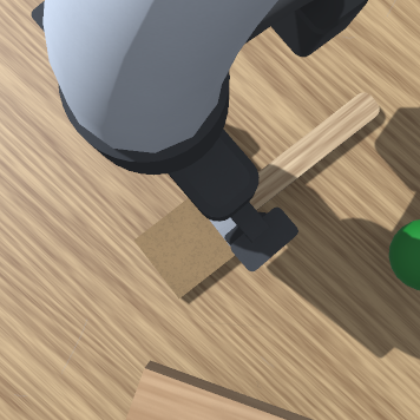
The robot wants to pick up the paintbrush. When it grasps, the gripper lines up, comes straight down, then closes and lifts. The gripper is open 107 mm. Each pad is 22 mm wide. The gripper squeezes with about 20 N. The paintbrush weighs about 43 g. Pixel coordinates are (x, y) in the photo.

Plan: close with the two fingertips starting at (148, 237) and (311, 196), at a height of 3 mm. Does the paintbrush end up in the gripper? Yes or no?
No
